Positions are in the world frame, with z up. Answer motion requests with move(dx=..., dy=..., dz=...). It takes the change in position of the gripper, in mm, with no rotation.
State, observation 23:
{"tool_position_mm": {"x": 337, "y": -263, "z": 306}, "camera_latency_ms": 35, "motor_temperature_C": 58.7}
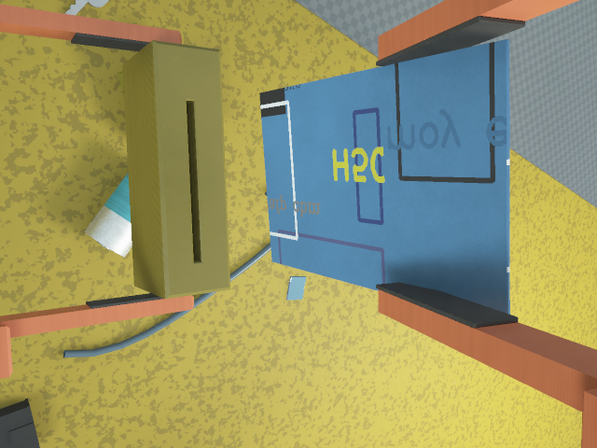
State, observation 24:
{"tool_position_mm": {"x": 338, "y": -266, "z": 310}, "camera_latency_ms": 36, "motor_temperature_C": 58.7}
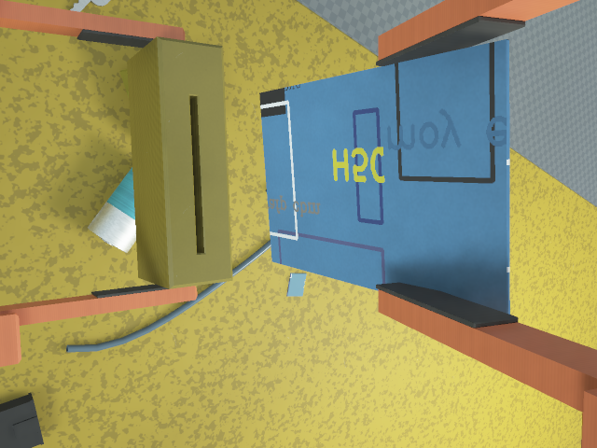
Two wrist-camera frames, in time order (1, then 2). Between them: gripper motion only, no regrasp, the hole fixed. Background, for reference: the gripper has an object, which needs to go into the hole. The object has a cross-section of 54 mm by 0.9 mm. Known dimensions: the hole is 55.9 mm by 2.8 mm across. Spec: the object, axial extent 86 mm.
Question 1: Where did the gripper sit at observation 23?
{"x": 337, "y": -263, "z": 306}
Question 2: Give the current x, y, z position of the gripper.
{"x": 338, "y": -266, "z": 310}
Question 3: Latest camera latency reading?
36 ms
